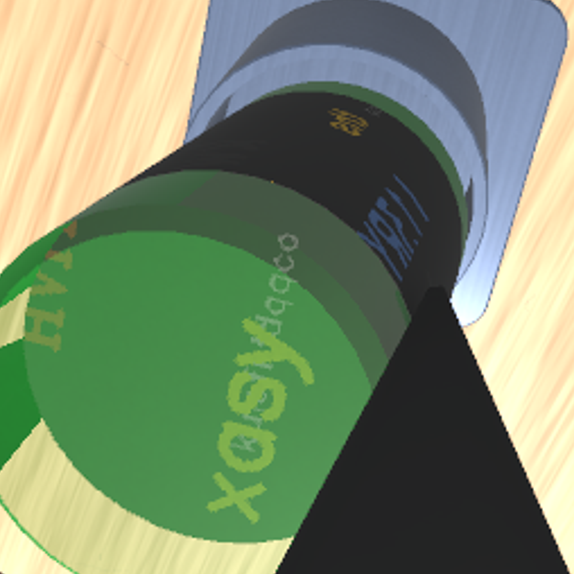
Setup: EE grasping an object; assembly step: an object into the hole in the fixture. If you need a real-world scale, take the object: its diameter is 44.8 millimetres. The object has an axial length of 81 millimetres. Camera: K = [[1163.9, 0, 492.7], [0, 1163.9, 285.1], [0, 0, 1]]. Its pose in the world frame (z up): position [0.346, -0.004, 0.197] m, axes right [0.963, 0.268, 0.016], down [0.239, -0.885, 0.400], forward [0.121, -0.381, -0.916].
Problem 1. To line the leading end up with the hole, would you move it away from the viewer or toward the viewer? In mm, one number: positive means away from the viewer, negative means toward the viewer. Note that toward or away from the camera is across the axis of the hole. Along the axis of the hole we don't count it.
-1.7

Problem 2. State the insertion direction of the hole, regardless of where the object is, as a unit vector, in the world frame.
[0.00, 0.00, -1.00]

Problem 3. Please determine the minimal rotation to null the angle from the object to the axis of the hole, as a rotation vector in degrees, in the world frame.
[4, 6, 0]

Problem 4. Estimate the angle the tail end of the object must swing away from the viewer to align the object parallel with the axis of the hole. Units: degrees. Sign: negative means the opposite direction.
3

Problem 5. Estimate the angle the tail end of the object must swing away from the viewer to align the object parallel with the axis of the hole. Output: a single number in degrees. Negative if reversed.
3
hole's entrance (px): [333, 198]
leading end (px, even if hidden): [333, 216]
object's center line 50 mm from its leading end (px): [254, 321]
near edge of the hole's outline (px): [375, 66]
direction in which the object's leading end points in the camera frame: [0.06, -0.32, 0.95]
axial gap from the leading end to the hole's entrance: 3.4 mm
